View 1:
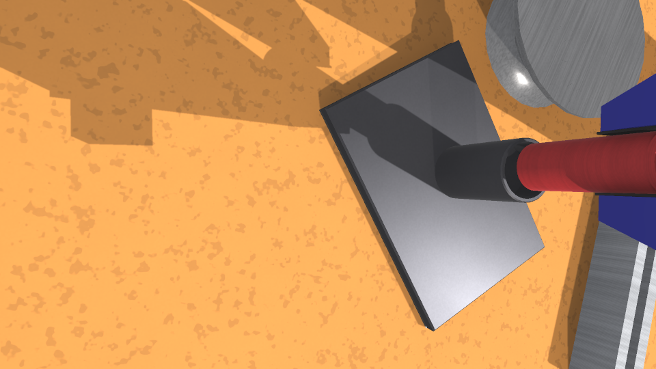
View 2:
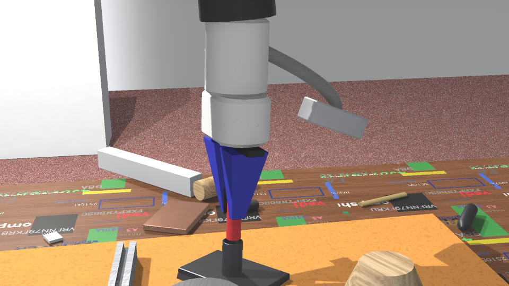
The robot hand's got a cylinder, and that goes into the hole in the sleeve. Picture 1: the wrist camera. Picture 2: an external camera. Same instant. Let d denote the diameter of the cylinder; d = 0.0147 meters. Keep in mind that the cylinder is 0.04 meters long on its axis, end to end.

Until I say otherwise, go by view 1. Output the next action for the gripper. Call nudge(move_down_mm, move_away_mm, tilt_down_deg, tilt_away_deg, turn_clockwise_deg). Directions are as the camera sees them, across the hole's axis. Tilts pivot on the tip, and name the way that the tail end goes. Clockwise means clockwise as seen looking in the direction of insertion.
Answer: nudge(0.9, 0.2, 0, 0, 0)
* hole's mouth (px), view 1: (527, 170)
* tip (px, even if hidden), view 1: (532, 167)
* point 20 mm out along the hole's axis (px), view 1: (585, 168)
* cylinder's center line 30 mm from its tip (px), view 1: (629, 163)
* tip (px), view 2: (233, 239)
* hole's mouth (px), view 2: (232, 240)
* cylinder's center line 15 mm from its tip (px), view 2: (233, 225)
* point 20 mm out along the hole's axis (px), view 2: (233, 222)
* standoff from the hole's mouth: 2.2 mm
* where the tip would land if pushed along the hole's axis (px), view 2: (233, 241)
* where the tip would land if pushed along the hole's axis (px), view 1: (527, 167)
